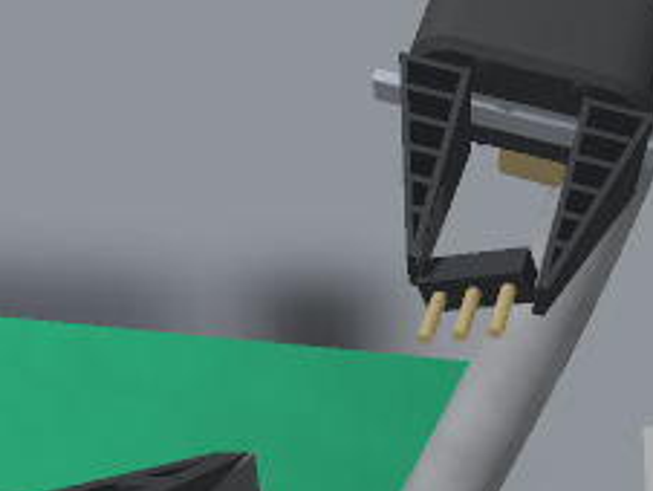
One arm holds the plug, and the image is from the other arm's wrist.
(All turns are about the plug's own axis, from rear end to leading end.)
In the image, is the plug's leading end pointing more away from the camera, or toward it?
toward

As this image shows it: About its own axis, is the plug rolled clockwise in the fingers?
no

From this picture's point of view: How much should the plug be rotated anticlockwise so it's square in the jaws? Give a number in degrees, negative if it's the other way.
-23

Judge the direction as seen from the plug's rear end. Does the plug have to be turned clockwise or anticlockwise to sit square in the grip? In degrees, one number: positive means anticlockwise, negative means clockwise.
23
